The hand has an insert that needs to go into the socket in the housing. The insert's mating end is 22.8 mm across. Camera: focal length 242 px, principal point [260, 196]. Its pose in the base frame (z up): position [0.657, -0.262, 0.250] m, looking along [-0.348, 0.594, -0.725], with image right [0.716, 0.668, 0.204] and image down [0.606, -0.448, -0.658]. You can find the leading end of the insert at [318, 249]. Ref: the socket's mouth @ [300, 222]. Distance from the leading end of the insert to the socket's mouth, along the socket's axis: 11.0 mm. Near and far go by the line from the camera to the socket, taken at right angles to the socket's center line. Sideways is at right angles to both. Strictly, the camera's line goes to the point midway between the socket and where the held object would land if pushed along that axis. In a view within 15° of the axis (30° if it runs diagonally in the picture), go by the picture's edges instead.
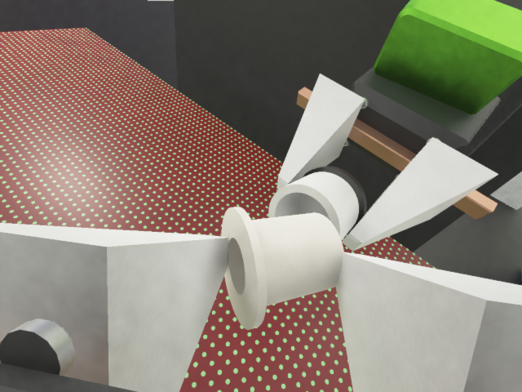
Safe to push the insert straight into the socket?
No. Swing the insert's tail end 26 degrees down in the image and 16 degrees closer to the camera, pivoting on its leading end. Move the insert 10.4 mm up in the image and 6.2 mm farther from the camera. Then push it straight in.
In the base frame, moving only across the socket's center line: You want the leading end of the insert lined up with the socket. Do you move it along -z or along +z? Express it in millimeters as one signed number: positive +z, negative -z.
-4.1
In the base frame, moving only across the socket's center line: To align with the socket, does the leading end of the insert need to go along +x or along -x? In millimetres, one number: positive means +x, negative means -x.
-11.3
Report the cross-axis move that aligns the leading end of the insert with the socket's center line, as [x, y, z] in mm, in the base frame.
[-11.3, -1.0, -4.1]
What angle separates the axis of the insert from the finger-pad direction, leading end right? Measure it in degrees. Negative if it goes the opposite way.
59
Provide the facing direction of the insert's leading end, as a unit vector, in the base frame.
[0.48, 0.88, -0.05]
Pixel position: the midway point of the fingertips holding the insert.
[281, 260]
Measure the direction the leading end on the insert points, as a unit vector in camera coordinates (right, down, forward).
[0.92, -0.07, 0.39]
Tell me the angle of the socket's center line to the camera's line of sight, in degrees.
37 degrees
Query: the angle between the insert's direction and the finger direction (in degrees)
59 degrees
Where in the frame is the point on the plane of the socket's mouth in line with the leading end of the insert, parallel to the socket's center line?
[332, 235]
